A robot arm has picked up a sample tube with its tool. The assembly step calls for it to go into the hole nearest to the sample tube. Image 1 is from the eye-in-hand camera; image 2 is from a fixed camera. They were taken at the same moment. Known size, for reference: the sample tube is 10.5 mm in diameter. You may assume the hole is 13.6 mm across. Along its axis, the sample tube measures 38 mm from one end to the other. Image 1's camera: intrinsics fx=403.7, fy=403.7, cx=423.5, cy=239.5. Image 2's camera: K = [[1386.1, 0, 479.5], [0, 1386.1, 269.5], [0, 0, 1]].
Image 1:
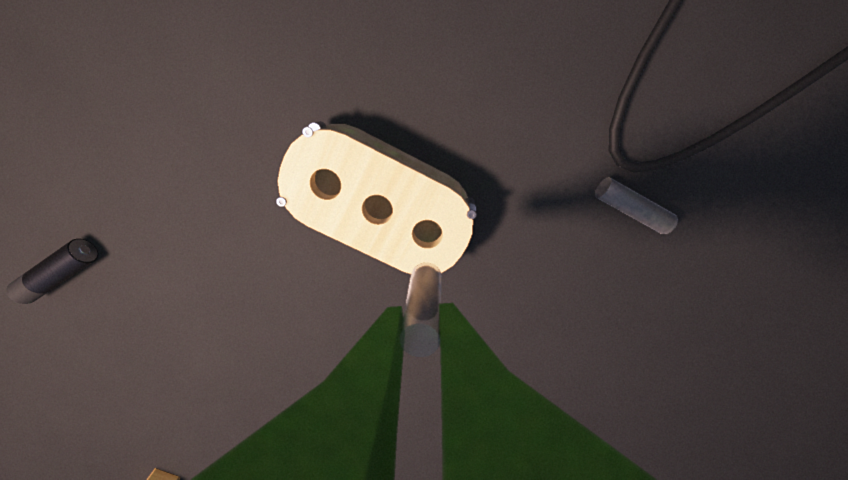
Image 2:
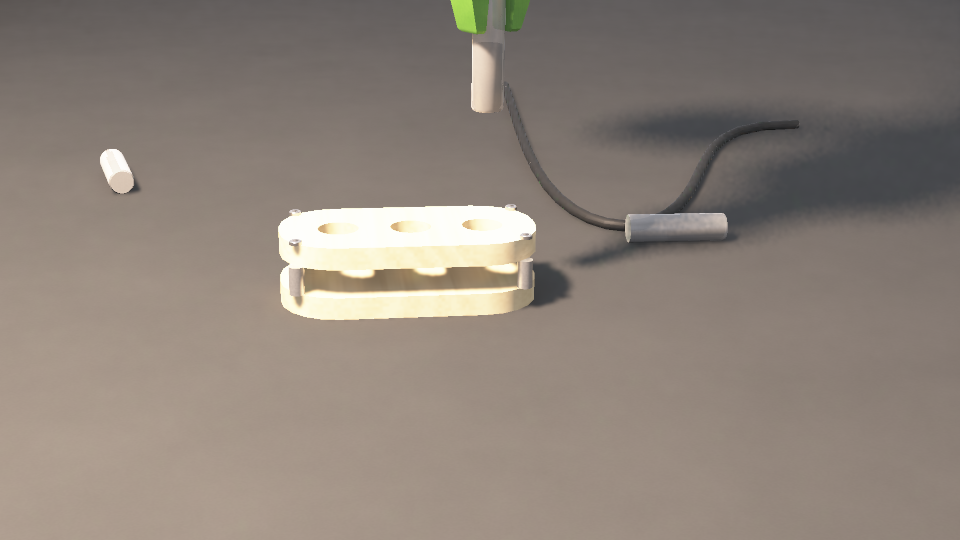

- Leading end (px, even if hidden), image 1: (426, 275)
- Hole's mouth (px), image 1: (427, 234)
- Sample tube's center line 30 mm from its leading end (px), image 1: (421, 324)
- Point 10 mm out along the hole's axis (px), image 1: (426, 243)
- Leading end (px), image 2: (487, 109)
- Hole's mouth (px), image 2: (482, 224)
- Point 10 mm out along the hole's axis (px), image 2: (482, 196)
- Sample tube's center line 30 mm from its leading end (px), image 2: (488, 17)
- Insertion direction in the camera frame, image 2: [-0.01, 0.94, 0.33]
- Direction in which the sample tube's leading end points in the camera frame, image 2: [-0.01, 0.94, 0.33]
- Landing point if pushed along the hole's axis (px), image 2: (485, 223)
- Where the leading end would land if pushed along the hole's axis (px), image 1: (430, 234)
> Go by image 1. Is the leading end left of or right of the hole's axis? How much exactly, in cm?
Right, 0.15 cm
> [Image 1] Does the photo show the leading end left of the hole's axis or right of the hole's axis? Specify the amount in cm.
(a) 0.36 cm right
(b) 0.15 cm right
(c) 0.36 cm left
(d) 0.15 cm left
b
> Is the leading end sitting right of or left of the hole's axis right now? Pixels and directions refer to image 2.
Right
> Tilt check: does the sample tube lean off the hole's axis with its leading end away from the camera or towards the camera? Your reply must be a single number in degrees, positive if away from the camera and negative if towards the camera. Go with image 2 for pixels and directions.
0.1
